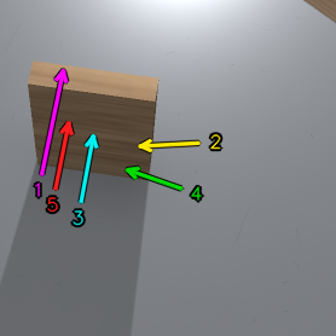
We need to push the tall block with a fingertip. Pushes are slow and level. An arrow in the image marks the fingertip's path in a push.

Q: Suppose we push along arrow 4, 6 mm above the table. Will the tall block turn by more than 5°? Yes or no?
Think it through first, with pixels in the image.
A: The push goes from (181, 188) to (127, 169).
In the image, it goes mostly left.
The center of mass is at (93, 124). Projected to the push's height, it's at (94, 158).
The push's line passes through the center of mass.
Pushing left, through the center of mass, slides it with almost no turn.
Answer: No
